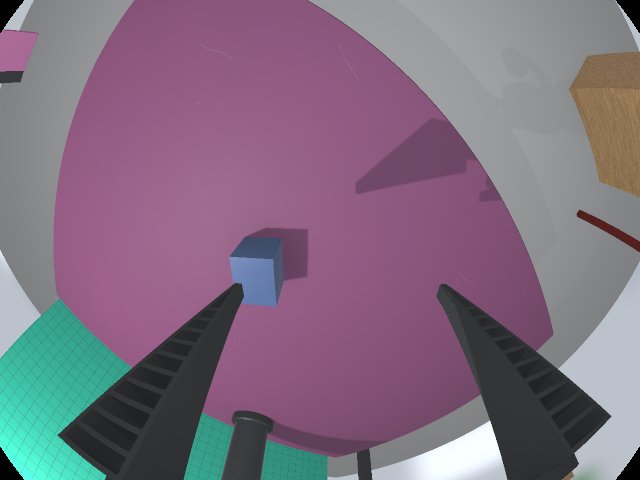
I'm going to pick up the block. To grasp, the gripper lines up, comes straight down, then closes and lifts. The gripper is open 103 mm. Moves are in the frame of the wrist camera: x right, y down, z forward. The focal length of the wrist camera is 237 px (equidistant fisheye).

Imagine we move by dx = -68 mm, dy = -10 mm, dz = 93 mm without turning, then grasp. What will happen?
It's held firmly, and lifts cleanly.

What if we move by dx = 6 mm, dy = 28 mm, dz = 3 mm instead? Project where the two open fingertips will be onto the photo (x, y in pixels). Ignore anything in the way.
(258, 338) and (439, 335)

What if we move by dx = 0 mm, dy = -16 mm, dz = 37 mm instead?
(259, 254) and (413, 256)
